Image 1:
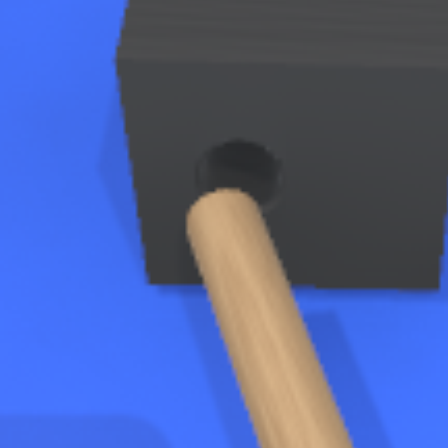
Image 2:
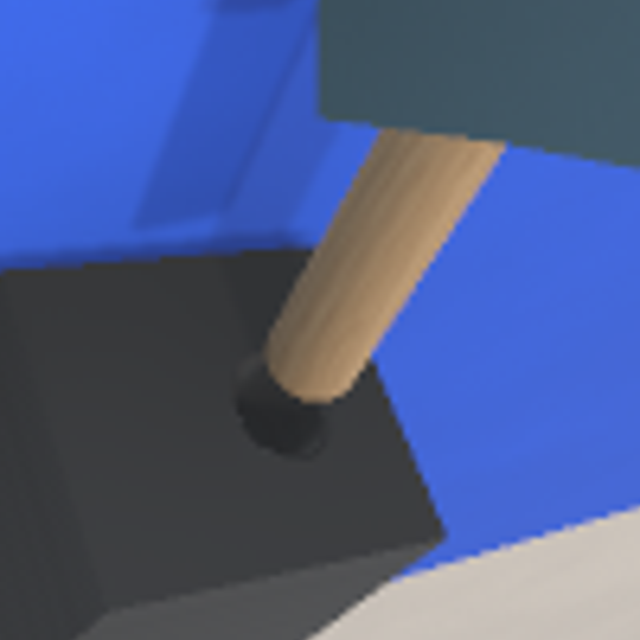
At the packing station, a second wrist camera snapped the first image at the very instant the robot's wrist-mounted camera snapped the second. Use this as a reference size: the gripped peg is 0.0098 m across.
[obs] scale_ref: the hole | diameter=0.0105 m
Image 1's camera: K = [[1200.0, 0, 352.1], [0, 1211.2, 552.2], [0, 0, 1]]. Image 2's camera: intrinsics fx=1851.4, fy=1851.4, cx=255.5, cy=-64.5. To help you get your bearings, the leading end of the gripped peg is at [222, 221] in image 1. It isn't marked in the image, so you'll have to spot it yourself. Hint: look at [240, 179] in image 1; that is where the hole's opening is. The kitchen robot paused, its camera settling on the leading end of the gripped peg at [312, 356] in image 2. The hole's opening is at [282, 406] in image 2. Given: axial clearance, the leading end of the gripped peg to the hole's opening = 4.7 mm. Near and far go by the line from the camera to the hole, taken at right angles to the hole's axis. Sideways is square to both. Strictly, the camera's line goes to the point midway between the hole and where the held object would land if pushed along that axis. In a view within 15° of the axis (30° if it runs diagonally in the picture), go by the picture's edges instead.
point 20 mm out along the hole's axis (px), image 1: [230, 284]
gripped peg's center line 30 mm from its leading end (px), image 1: [283, 385]
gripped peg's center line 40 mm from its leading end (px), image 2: [429, 159]
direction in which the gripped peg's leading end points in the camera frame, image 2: [-0.23, 0.60, 0.77]
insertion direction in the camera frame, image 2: [-0.50, 0.61, 0.61]
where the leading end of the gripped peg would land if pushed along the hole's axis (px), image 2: [289, 377]
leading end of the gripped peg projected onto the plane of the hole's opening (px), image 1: [225, 198]

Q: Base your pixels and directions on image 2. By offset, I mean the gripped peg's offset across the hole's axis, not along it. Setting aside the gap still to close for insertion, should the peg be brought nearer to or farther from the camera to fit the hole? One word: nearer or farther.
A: nearer

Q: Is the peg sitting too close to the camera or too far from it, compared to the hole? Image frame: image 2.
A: Too far

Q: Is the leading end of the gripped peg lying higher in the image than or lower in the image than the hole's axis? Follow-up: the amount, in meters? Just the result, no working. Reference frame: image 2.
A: higher, 0.0017 m

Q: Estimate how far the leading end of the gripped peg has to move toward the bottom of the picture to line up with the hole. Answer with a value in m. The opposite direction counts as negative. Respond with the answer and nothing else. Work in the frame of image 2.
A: 0.0017

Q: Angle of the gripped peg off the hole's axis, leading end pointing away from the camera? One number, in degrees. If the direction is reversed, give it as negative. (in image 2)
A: 16

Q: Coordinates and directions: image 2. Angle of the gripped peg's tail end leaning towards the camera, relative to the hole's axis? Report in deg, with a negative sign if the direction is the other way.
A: 16

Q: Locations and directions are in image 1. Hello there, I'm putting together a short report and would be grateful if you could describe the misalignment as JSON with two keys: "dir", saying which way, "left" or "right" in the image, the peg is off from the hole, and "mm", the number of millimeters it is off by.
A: {"dir": "left", "mm": 1.7}

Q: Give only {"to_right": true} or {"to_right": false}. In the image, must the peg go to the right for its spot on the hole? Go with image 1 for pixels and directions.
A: {"to_right": true}
